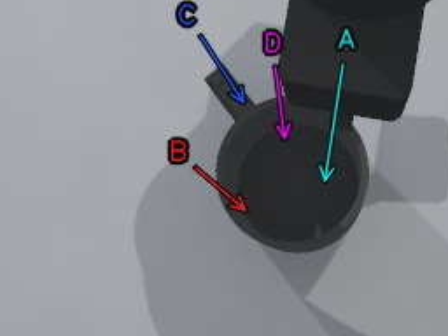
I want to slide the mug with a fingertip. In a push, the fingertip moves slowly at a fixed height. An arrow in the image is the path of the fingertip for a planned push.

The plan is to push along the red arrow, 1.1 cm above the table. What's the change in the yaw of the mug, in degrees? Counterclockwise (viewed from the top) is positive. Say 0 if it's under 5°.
18
